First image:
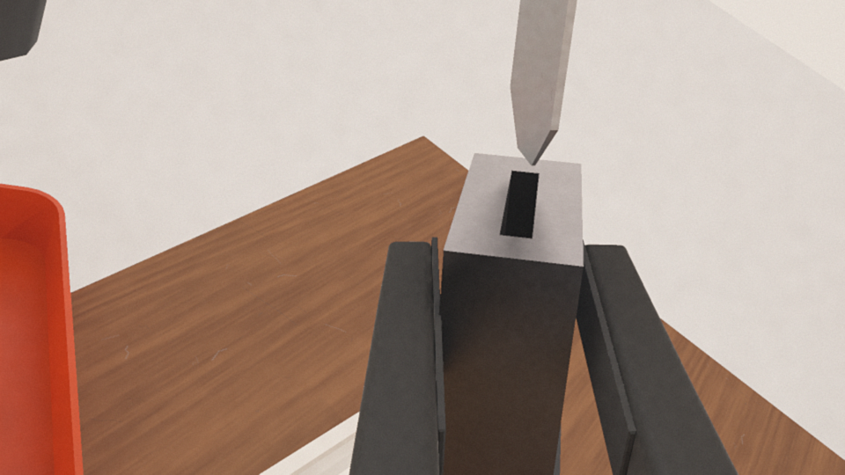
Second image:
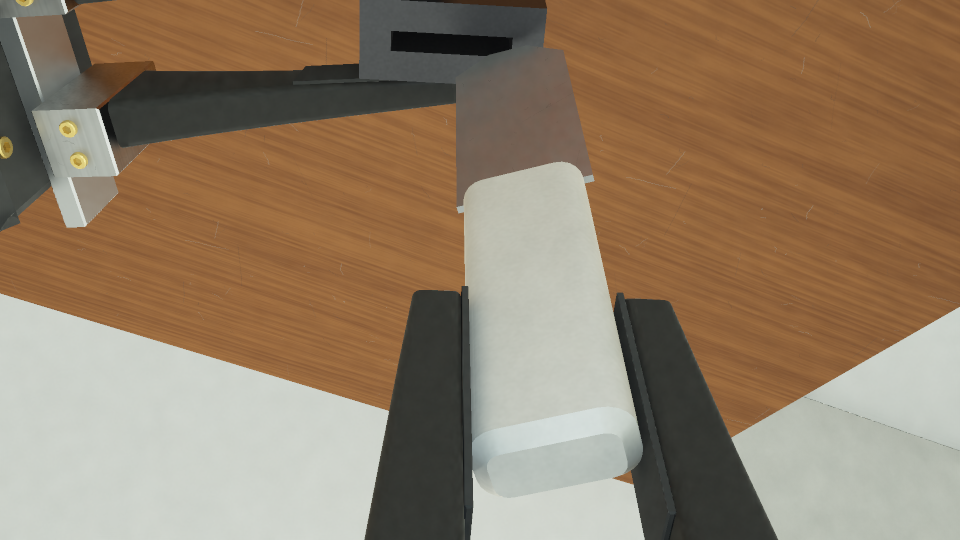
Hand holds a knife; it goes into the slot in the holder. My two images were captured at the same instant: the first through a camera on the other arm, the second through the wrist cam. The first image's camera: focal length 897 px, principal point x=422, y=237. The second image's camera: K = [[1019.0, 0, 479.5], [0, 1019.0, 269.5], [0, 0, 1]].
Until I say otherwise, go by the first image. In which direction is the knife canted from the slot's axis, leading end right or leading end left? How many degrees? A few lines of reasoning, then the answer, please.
Leading end at x=525, y=156
20 mm back along its center line: x=542, y=27
If it were straight, that would be at x=539, y=27
The difference has a component of 2.9 px right
At about 6.9 px/mm, that's 2.9 / 6.9 = 0.4 mm
Its rear end leans asin(0.4 / 20) = 1° that way, so its leading end points left
=> 1 degree left
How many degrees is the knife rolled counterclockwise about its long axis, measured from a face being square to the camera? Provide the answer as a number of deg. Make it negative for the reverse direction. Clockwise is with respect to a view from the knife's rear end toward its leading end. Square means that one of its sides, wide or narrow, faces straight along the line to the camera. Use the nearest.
18
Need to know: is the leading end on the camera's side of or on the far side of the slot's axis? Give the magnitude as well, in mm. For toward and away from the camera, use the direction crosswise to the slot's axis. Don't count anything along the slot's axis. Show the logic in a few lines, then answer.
The first image: leading end at x=525, y=156, slot at x=521, y=201
The second image: leading end at x=508, y=51, slot at x=451, y=44
Let g be the gap along the axis, d the offset away from the first image's camera, and s the offset to the right in the first image
s ≈ 0.0 mm
In the first image it looks 7.0 mm out along the axis: 0.93 g + 0.37 d = 7.0
In the second image it looks 11.7 mm across the axis (right is positive): 1.0 d - 0.03 s = 11.7
Solving: g = 2.9 mm, d = 11.7 mm
=> 11.7 mm to the far side
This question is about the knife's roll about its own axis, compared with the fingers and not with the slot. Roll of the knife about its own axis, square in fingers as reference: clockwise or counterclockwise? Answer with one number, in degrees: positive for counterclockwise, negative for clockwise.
18
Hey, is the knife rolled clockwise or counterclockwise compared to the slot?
Counterclockwise
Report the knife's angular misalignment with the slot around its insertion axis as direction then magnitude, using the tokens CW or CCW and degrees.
CCW 18
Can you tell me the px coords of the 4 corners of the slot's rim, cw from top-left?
x=511, y=170, x=539, y=173, x=532, y=238, x=499, y=235
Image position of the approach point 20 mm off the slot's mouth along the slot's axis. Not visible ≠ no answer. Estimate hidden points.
x=535, y=64
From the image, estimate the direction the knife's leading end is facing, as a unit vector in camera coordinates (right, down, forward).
[-0.07, 0.91, 0.42]
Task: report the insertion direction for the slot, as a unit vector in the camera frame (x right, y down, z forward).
[-0.05, 0.91, 0.42]
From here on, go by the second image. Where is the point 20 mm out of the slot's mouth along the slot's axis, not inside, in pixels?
x=451, y=80
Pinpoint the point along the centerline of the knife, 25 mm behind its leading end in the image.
x=514, y=101
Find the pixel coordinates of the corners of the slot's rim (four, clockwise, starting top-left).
x=391, y=30, x=512, y=37, x=511, y=57, x=390, y=50
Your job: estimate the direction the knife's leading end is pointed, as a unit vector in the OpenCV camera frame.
[-0.02, -0.56, 0.83]
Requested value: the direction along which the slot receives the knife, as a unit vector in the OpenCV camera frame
[-0.02, -0.54, 0.84]
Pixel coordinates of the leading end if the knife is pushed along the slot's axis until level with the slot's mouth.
x=507, y=46
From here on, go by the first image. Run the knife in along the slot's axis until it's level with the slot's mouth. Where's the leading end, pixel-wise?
x=524, y=173
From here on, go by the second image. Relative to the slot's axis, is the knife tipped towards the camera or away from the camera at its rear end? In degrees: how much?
1 degree away
